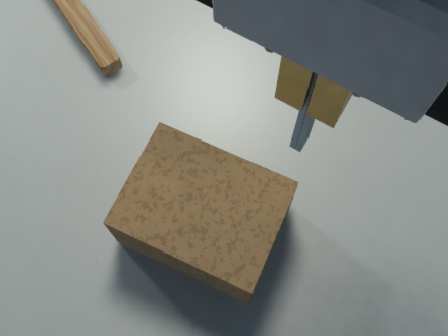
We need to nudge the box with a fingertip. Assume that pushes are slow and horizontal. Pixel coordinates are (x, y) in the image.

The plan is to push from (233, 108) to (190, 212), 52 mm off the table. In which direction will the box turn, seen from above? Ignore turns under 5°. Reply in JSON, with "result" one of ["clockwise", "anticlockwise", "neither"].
{"result": "anticlockwise"}
